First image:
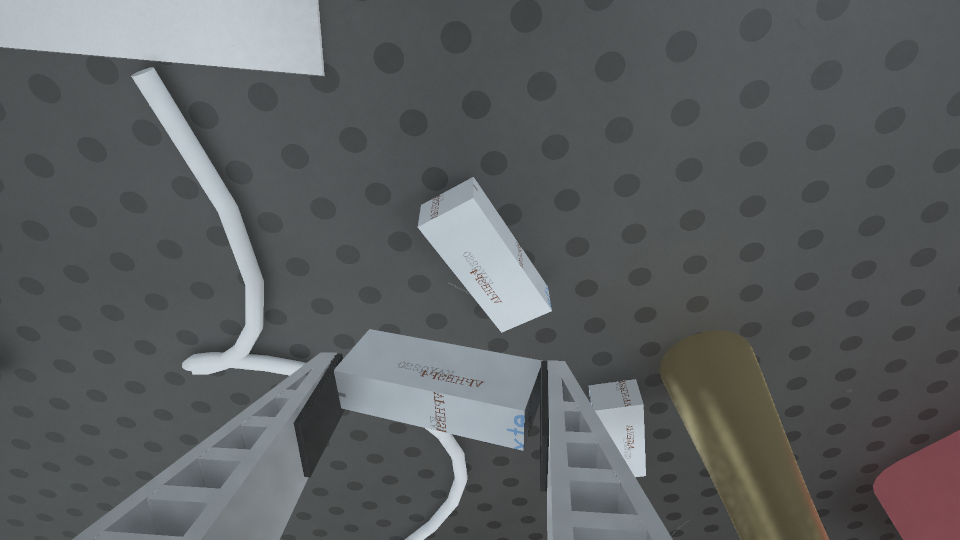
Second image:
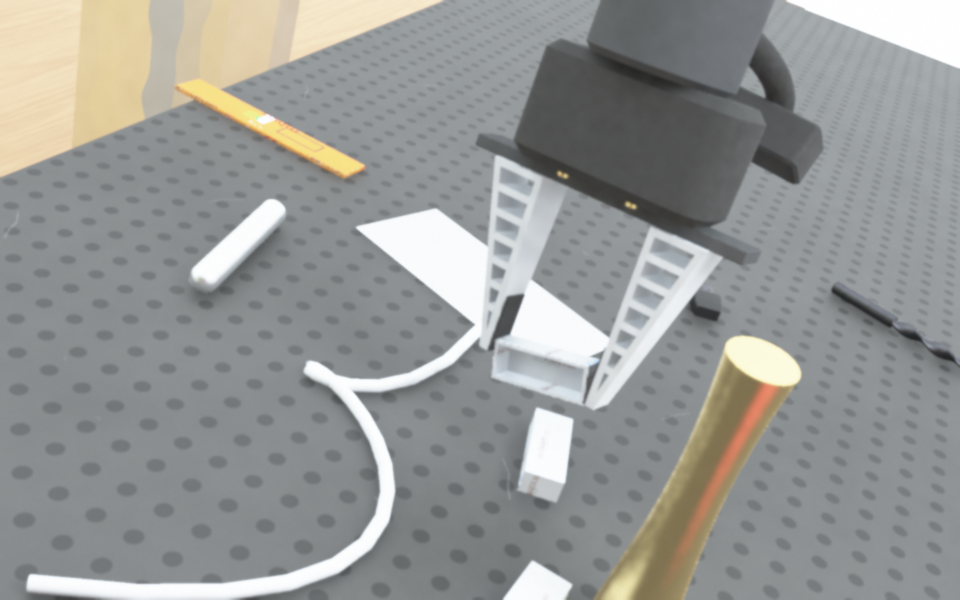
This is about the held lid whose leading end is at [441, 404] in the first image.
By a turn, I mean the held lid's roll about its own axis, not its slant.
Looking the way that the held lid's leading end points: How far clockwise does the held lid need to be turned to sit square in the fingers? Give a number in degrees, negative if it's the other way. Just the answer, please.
-13
